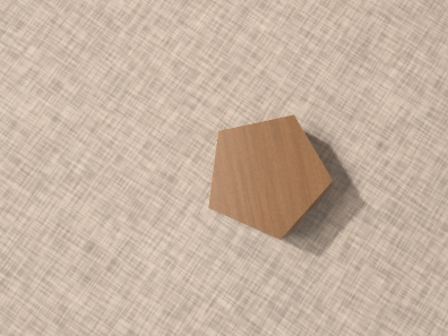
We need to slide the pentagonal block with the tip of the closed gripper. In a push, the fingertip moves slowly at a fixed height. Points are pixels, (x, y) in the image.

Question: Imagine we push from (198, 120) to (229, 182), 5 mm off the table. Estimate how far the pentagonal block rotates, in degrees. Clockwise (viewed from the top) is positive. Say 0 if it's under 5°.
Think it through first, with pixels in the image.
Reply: In the image, it goes mostly down.
The center of mass is at (271, 177).
The push's line passes left of the center of mass.
Pushing down, left of the center of mass, turns it counterclockwise.
Answer: -19
